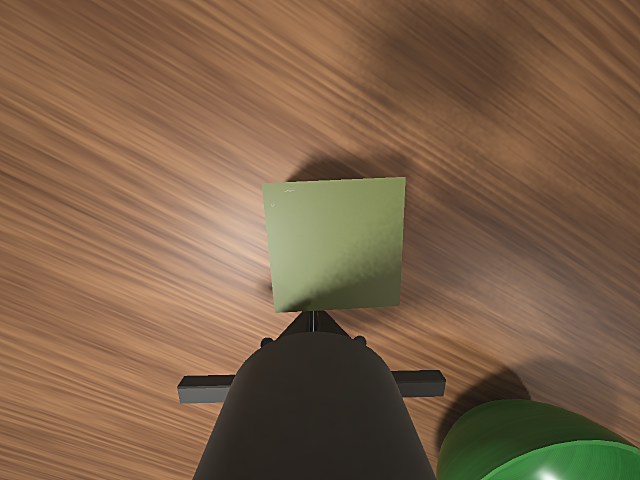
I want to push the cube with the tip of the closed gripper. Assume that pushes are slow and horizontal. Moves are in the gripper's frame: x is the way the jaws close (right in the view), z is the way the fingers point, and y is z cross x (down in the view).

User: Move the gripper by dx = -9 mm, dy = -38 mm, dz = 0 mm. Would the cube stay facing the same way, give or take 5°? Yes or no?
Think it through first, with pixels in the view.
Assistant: The push goes from (313, 310) to (298, 254).
In the view, it goes mostly up.
The center of mass is at (330, 235). Projected to the push's height, it's at (328, 228).
The push's line passes left of the center of mass.
Pushing up, left of the center of mass, turns it clockwise.
Answer: No

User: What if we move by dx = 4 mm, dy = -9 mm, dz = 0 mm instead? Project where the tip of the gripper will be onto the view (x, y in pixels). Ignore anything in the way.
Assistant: (319, 298)
